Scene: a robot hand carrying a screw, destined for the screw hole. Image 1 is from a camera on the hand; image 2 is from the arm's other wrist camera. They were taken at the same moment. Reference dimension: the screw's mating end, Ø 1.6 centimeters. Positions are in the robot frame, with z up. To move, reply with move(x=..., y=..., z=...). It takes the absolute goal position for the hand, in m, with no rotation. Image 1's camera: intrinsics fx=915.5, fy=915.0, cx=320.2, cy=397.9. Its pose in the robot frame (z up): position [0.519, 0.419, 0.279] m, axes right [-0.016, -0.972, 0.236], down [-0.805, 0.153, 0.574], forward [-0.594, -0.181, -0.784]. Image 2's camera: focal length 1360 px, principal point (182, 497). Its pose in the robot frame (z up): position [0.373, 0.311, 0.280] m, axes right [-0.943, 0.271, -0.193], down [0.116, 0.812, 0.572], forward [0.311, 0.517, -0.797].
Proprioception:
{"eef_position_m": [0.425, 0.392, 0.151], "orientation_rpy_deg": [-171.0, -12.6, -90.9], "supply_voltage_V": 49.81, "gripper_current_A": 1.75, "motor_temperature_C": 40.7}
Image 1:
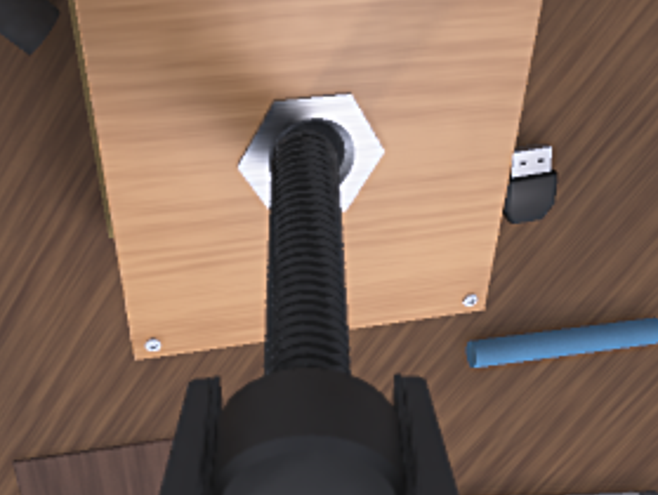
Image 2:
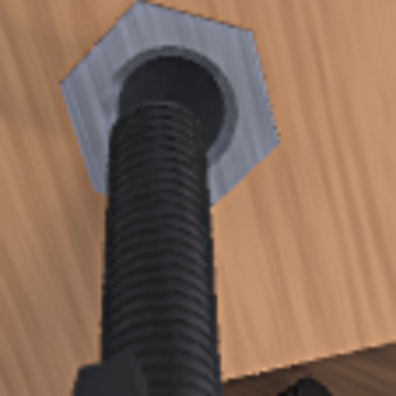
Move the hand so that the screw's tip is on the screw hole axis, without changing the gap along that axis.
move(x=0.422, y=0.389, z=0.151)
